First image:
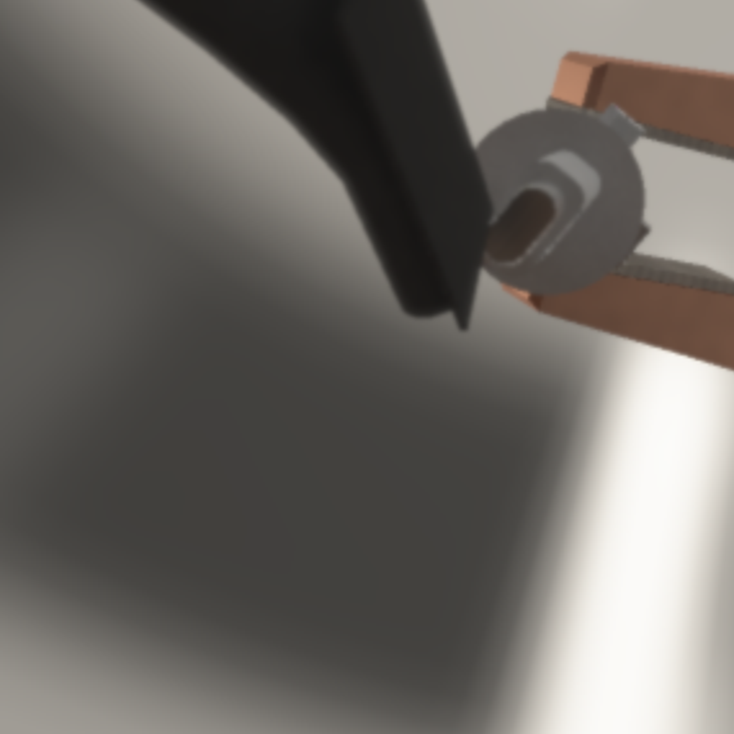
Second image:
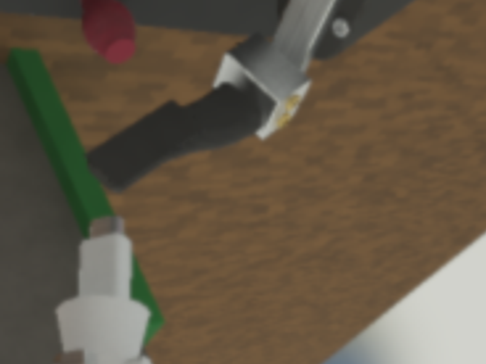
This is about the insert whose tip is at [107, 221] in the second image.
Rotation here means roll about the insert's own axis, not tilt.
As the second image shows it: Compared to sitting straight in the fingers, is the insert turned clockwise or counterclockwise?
counterclockwise
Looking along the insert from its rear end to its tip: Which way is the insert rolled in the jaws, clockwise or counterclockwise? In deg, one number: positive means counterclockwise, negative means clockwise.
24
